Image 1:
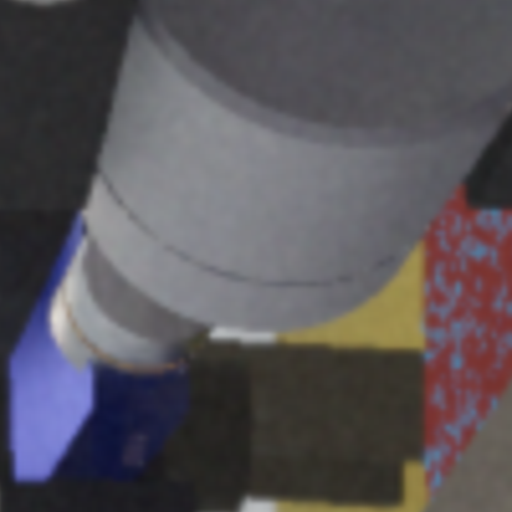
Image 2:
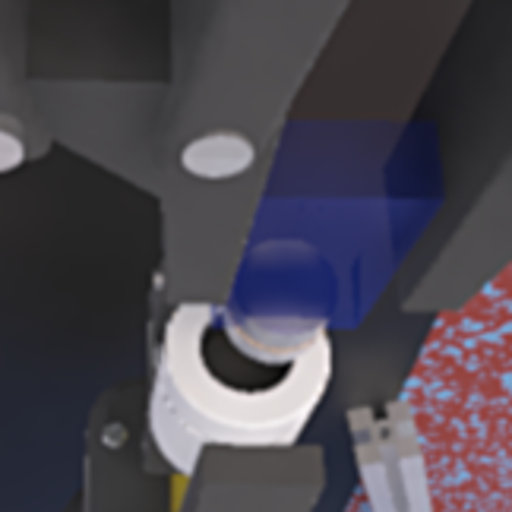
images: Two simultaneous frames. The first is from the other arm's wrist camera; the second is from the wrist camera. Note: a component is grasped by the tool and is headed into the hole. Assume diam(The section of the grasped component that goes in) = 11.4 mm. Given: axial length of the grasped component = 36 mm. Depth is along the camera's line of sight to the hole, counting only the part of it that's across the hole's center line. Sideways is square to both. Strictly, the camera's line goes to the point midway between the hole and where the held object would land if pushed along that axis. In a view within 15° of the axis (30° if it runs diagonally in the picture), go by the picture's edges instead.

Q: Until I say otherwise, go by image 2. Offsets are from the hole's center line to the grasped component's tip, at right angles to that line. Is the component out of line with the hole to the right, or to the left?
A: right

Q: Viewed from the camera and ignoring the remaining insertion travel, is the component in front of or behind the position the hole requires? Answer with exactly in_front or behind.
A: in_front

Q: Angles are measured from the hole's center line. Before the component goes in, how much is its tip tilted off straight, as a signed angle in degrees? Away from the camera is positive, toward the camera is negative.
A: +7°

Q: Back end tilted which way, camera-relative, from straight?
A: Toward the camera.

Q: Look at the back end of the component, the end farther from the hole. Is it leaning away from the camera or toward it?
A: Toward it
